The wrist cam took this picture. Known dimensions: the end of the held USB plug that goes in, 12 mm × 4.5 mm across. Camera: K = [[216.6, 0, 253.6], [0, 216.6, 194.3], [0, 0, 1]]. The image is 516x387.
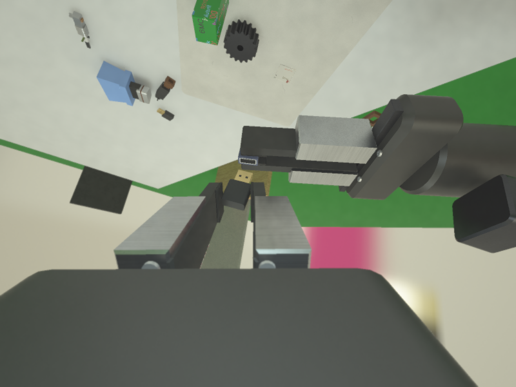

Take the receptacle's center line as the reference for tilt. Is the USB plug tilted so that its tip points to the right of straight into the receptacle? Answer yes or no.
yes

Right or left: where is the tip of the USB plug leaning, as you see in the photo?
right

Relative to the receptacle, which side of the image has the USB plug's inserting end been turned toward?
Right
